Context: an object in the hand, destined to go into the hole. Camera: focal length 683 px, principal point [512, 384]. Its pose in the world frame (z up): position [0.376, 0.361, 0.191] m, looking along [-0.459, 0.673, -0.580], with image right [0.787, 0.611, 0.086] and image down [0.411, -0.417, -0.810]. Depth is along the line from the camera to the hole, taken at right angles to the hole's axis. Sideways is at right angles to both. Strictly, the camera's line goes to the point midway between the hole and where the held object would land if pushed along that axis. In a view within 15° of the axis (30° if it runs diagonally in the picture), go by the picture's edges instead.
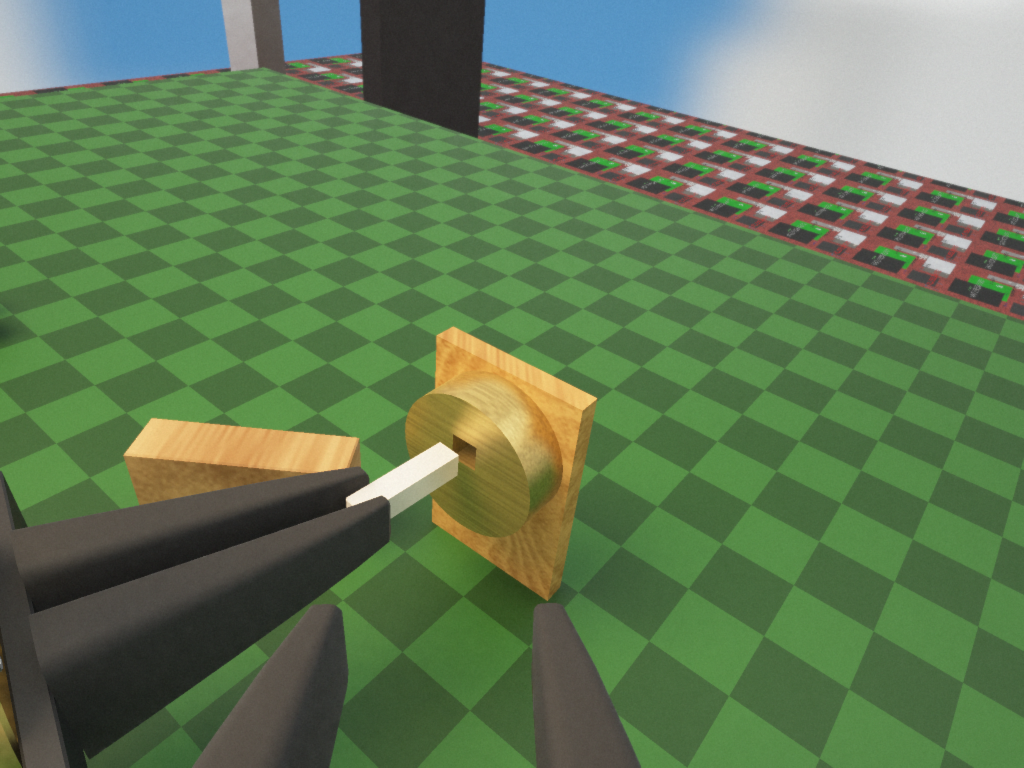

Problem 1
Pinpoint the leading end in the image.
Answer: [449, 458]
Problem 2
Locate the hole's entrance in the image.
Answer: [464, 452]
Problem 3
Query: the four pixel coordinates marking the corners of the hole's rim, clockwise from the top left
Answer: [453, 434], [476, 447], [474, 470], [452, 456]
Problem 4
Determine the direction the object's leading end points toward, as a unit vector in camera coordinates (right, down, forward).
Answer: [0.67, -0.38, 0.64]
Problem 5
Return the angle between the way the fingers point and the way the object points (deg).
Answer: 11°
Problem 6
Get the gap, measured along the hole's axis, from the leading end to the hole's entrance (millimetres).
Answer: 3.1 mm
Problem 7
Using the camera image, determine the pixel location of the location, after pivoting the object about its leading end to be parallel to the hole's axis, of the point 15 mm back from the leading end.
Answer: [412, 485]
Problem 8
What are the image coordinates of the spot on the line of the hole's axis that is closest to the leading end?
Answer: [456, 457]
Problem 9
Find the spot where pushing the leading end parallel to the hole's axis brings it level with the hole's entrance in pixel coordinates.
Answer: [456, 452]
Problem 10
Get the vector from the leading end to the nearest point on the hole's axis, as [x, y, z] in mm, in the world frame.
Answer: [2.6, 0.0, 1.8]
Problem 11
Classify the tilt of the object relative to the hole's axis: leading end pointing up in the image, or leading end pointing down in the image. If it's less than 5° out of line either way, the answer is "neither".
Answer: neither
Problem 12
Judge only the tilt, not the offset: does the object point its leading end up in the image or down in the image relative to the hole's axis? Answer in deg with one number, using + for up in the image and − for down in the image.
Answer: -4
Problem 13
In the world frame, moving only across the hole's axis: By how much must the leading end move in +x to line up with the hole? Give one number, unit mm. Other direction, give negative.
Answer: 2.6
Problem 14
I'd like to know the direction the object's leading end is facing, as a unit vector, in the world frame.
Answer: [0.08, 1.00, 0.00]
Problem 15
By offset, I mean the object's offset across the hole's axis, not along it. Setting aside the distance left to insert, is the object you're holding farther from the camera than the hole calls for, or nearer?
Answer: Farther
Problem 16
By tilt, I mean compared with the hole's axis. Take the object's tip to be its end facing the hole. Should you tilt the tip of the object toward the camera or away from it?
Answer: away
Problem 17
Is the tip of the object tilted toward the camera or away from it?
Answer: toward
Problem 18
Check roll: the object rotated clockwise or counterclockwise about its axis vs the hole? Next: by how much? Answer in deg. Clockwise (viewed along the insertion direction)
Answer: 0°
